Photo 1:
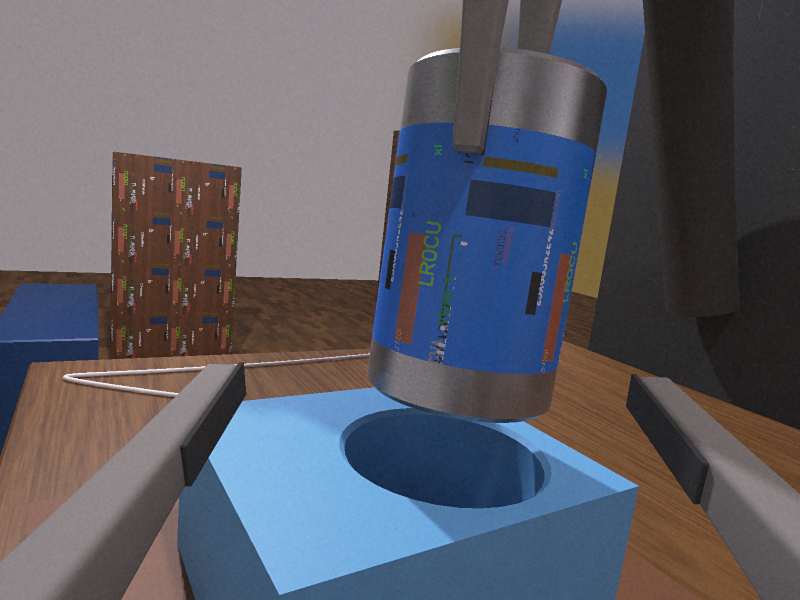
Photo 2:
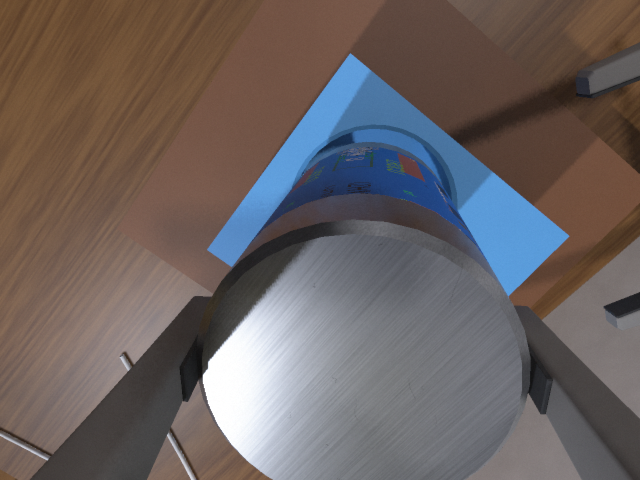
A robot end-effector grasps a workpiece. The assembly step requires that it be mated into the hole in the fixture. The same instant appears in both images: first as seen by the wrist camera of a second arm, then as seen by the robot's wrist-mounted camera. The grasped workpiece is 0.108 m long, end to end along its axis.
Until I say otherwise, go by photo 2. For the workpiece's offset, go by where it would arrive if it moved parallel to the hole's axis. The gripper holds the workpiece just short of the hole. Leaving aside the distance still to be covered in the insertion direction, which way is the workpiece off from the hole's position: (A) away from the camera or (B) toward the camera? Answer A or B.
B
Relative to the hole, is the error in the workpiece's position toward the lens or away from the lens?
Toward the lens
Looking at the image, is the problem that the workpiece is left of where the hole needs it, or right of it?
It's left of it.
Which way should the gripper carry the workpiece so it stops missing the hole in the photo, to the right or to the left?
It should carry it to the right.
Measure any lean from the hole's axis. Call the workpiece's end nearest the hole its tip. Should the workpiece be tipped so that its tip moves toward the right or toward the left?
Its tip should move toward the left.
